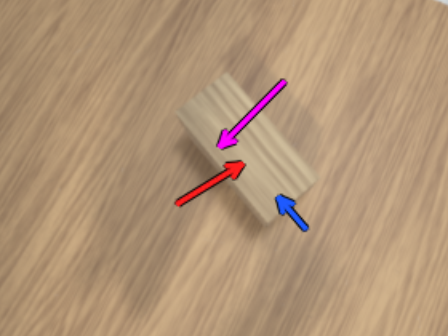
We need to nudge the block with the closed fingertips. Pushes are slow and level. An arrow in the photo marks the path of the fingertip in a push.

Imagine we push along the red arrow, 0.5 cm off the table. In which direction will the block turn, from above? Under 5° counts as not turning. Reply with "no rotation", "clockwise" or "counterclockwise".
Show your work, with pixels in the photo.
The push goes from [178, 203] to [241, 164].
In the photo, it goes mostly right.
The center of mass is at [247, 153]. Projected to the push's height, it's at [247, 160].
The push's line passes through the center of mass.
Pushing right, through the center of mass, slides it with almost no turn.
Answer: no rotation
